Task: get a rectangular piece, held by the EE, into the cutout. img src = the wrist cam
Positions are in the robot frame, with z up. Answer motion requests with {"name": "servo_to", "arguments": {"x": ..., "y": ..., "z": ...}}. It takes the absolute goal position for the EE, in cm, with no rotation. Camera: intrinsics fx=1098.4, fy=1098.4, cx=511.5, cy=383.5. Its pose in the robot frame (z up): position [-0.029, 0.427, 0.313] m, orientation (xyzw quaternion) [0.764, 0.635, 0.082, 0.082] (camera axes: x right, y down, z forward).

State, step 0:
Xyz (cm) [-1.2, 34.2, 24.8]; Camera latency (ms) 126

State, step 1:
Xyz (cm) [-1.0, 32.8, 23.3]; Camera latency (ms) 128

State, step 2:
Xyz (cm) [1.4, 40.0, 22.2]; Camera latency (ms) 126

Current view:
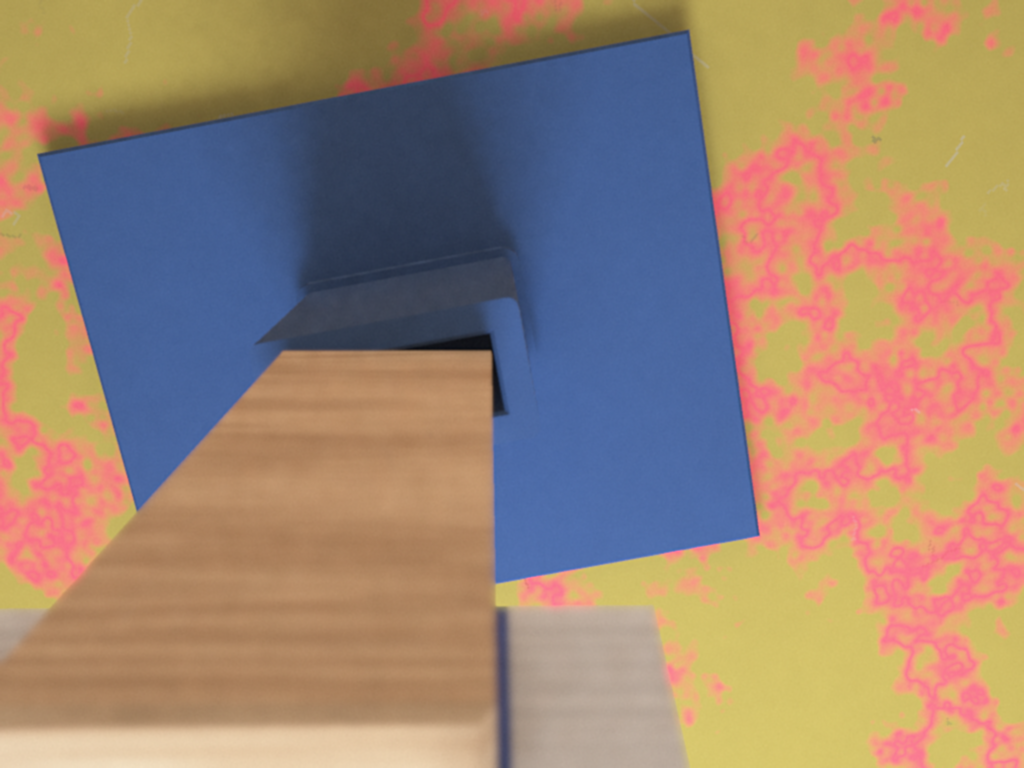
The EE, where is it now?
[1.4, 40.0, 22.2]
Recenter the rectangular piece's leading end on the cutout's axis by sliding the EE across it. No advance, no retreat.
{"name": "servo_to", "arguments": {"x": 1.5, "y": 40.1, "z": 22.2}}
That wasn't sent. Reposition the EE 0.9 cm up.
{"name": "servo_to", "arguments": {"x": 1.4, "y": 40.0, "z": 23.1}}
